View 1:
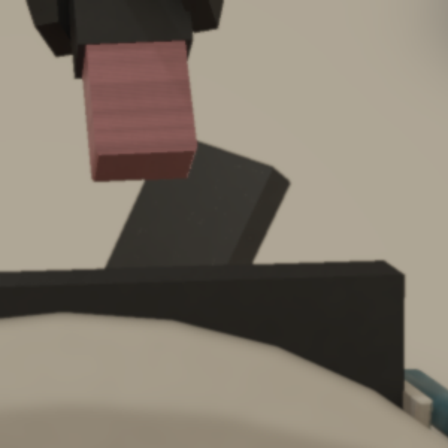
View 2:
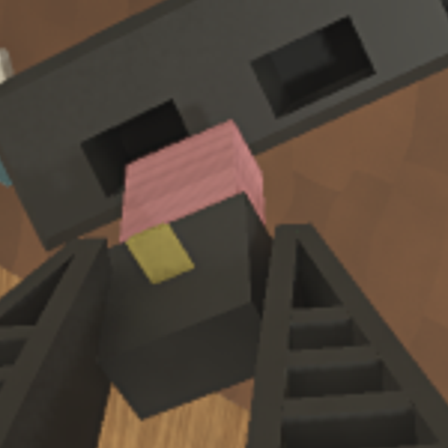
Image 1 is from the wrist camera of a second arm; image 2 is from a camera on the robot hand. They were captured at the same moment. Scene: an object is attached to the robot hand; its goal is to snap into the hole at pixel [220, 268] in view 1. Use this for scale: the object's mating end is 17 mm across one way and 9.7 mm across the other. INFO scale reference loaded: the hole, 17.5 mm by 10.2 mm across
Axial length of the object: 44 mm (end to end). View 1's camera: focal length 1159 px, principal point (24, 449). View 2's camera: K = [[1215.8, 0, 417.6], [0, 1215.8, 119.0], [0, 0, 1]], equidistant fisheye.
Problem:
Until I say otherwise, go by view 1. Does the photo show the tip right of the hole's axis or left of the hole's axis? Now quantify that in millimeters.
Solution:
13 mm left

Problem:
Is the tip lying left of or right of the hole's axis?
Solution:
Left

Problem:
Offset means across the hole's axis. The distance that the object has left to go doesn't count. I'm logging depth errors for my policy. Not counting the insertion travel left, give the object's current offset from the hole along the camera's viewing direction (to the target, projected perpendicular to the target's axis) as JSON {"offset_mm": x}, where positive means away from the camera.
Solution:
{"offset_mm": 2}

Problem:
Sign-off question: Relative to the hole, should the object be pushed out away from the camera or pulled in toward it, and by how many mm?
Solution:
In toward the camera, 2 mm

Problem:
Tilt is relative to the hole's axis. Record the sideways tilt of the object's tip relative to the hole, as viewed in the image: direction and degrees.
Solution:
Right, 5°

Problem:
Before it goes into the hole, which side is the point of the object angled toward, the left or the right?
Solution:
It's angled toward the right.

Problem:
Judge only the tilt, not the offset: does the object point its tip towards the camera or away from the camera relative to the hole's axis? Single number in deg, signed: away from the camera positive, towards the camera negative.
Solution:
-22

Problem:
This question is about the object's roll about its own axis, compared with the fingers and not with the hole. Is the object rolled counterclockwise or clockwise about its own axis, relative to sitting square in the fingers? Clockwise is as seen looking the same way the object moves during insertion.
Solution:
Counterclockwise
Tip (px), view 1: (143, 166)
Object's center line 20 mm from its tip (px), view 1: (133, 64)
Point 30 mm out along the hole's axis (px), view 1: (218, 85)
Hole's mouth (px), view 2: (139, 149)
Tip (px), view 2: (194, 166)
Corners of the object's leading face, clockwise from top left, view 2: (131, 163), (230, 120), (258, 169), (160, 211)
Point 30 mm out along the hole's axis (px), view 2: (87, 186)
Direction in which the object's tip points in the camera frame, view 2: [-0.15, -0.48, 0.86]
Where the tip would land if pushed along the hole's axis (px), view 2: (216, 145)
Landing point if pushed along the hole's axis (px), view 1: (145, 271)

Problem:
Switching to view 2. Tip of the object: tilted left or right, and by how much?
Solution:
Left by 10°
